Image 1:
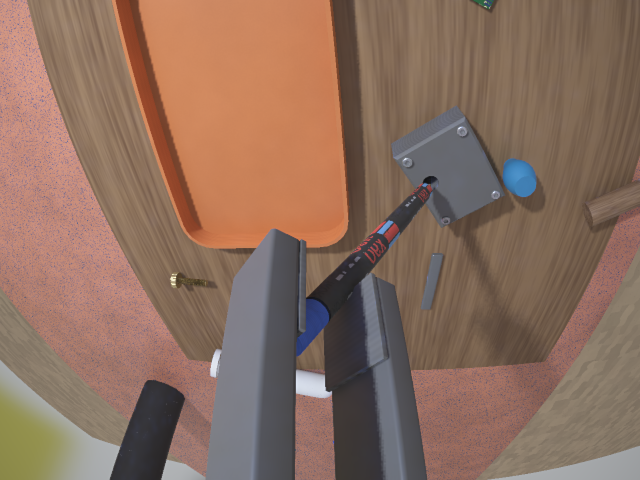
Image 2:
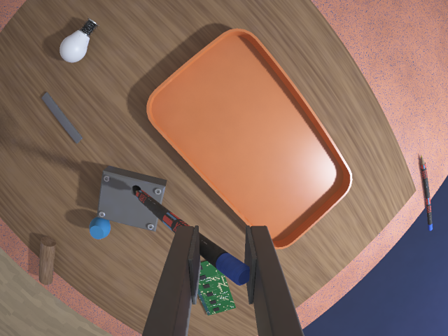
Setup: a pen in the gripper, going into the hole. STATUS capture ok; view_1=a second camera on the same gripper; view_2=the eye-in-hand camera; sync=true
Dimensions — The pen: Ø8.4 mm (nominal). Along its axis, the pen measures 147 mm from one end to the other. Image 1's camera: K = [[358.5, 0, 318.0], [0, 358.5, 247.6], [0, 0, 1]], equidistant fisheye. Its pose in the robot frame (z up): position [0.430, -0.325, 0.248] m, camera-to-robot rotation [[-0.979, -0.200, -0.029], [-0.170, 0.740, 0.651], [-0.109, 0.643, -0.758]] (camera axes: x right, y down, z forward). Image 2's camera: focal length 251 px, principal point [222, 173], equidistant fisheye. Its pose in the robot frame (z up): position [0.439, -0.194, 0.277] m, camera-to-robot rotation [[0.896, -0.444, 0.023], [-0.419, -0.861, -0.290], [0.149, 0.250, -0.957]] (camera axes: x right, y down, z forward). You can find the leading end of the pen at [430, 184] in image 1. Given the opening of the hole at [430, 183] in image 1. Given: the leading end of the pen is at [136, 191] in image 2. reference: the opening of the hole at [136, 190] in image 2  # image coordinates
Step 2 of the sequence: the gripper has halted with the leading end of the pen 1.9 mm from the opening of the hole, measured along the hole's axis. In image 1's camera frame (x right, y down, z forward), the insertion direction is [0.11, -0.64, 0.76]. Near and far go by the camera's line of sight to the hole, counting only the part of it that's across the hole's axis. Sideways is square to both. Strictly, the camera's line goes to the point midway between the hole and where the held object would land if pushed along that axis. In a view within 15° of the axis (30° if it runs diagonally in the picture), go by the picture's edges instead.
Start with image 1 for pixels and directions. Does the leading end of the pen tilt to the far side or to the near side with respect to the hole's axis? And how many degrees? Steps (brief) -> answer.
Leading end at [430, 184]
50 mm back along its center line: [407, 211]
If it were straight, that would be at [445, 239]
The difference has a component of 31.0 px to the near side
At about 1.78 px/mm, that's 31.0 / 1.78 = 17.4 mm
Its tail end leans asin(17.4 / 50) = 20° that way, so its leading end points to the far side
Answer: Far side, 20°
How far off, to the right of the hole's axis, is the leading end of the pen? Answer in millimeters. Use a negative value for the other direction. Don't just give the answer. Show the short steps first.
Leading end at [430, 184], hole at [430, 183]
Gap along the axis ≈ 1.9 mm
Pushed straight in, it lands at [429, 182]
Its miss has a component of 0.7 px left
Scale that way ≈ 1.72 px/mm
Offset = 0.7 / 1.72 = 0.4 mm
Answer: -0.4
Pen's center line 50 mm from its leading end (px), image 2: [155, 207]
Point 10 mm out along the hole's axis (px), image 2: [133, 194]
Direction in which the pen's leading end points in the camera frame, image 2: [-0.56, -0.16, 0.81]
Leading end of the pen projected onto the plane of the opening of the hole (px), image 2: [136, 190]
